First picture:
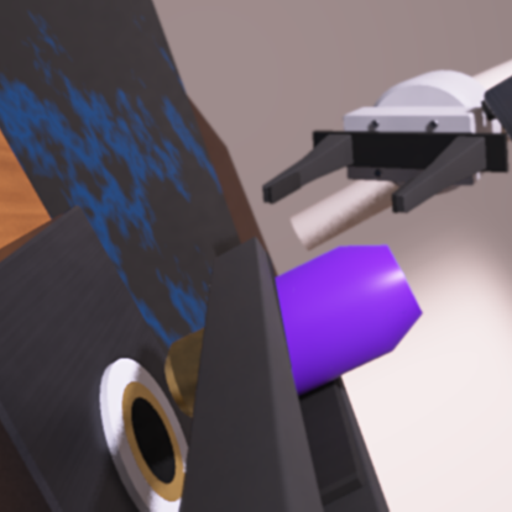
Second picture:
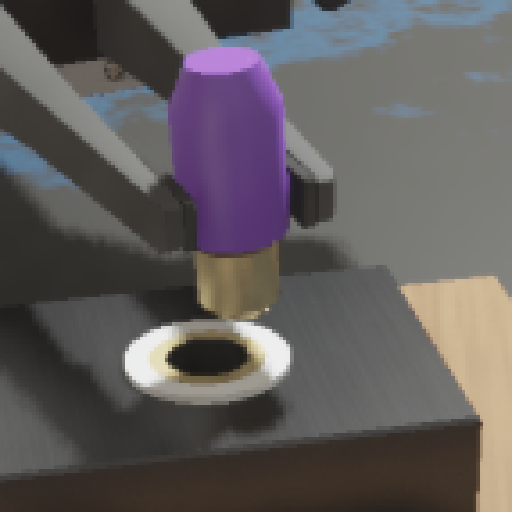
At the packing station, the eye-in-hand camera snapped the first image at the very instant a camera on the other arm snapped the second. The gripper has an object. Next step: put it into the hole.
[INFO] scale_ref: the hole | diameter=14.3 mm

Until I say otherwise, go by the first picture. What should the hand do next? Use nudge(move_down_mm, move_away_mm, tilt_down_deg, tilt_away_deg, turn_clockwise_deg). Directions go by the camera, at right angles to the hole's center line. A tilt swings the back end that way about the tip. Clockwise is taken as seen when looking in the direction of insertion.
nudge(5.5, 2.2, -2, -1, 0)
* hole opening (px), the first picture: [153, 439]
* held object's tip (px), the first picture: [178, 386]
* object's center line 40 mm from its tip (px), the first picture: [396, 283]
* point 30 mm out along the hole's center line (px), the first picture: [309, 358]
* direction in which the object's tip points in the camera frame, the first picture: [-0.88, 0.46, 0.10]
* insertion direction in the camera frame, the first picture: [-0.86, 0.50, 0.11]
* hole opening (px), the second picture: [207, 356]
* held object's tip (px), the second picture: [240, 307]
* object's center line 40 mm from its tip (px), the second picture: [222, 70]
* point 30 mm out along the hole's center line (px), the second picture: [200, 187]
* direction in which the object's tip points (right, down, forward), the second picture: [0.07, 0.80, 0.60]
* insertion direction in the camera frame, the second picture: [0.03, 0.81, 0.59]
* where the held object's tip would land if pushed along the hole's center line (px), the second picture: [241, 352]
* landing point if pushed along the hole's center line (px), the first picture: [135, 408]
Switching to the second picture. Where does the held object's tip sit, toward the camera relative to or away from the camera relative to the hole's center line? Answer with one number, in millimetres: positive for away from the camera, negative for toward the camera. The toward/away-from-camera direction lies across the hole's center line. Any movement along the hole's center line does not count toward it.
1.1
